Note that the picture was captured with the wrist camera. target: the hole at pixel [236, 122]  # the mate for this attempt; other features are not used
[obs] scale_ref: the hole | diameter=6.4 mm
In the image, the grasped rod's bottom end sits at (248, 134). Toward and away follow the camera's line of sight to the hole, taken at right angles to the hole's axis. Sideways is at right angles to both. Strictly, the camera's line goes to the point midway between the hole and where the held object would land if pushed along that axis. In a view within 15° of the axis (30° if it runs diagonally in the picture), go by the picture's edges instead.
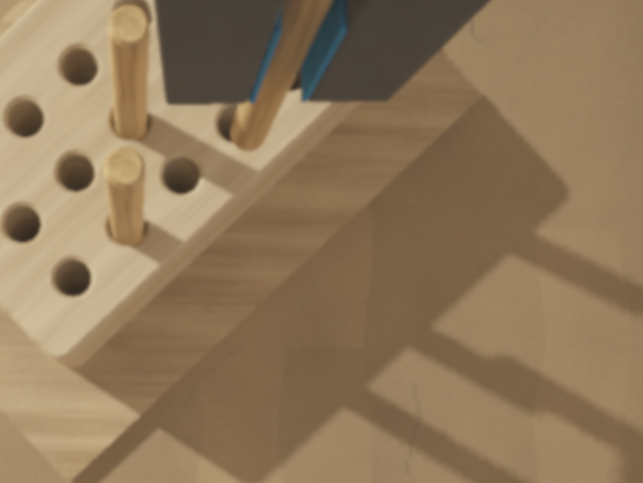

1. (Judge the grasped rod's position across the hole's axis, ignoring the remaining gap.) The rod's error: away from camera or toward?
Toward the camera.

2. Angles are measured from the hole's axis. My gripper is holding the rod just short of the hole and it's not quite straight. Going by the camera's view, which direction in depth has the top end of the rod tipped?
Toward the camera

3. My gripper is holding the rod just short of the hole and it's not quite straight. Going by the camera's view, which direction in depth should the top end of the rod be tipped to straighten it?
Away from the camera
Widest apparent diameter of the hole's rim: 39 px
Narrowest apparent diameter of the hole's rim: 38 px
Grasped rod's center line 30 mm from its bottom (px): (284, 42)
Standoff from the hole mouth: 12.4 mm
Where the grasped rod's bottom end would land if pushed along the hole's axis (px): (236, 162)
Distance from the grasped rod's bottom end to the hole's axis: 6.5 mm
